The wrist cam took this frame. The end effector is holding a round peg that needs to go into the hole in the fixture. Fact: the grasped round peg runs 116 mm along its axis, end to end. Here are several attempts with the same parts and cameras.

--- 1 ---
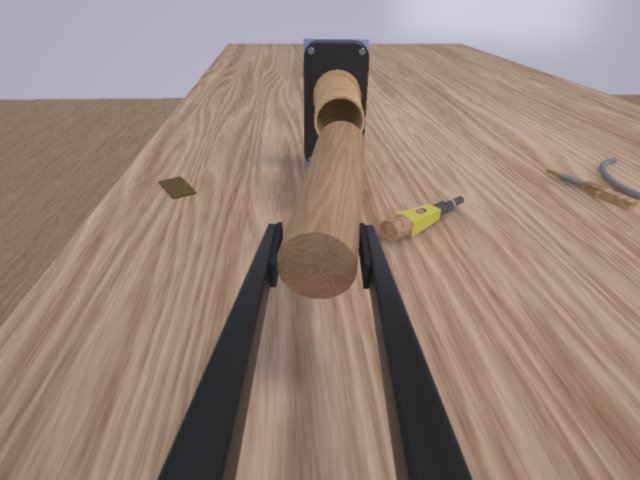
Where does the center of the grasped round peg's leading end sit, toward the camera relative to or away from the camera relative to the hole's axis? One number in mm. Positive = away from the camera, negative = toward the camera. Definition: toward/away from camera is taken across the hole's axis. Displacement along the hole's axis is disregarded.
6.1
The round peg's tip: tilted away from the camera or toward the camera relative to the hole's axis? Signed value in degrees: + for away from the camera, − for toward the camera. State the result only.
-1
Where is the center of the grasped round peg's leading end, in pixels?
(341,144)

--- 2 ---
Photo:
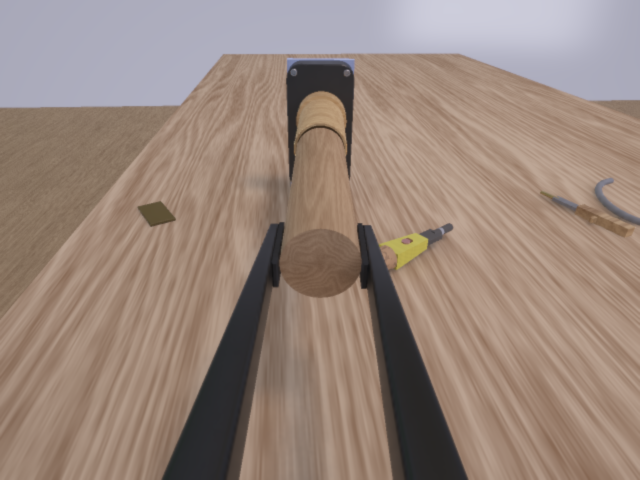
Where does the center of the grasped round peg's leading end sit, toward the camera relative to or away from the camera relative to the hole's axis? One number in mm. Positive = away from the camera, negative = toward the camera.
0.0
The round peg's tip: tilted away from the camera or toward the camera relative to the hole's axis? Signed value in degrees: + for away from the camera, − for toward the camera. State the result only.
1
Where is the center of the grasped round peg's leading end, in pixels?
(320,151)

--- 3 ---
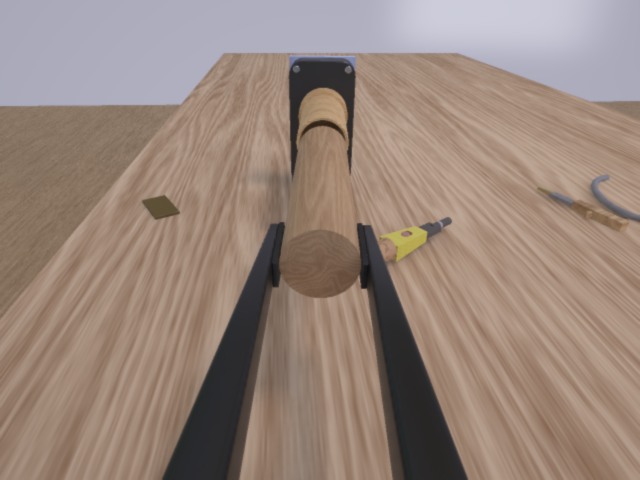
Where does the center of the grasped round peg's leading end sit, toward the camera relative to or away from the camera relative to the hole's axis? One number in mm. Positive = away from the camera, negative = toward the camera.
0.0
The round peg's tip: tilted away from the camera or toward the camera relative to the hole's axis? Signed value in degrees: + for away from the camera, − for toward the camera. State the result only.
0
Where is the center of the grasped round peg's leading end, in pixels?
(322,150)

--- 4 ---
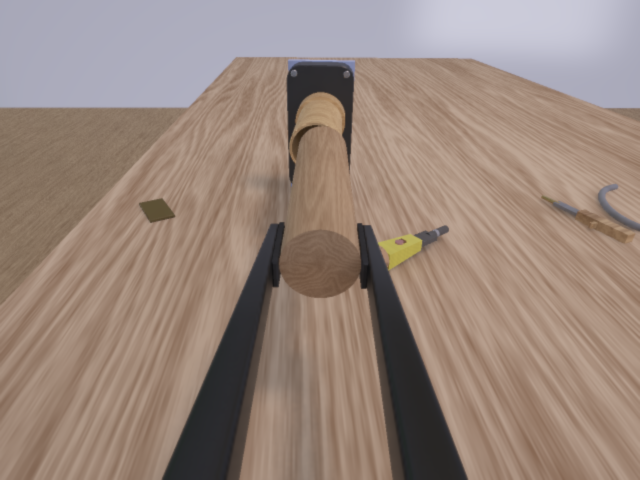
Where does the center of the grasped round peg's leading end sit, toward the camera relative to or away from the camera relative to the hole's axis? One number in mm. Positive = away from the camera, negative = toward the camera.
-2.0
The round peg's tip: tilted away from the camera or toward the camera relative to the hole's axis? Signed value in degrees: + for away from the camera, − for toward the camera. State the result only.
0
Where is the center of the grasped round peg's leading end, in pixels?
(322,150)

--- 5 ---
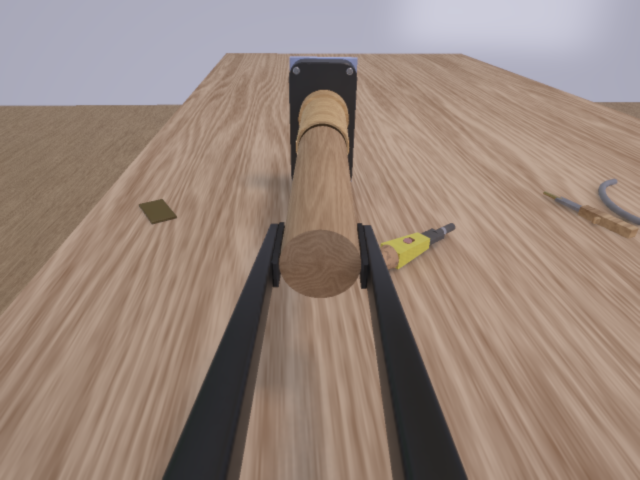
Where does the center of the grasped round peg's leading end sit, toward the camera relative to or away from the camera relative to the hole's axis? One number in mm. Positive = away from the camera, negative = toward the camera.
0.2
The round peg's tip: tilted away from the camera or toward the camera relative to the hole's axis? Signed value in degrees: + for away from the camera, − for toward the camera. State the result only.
0
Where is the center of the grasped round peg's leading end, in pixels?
(322,150)
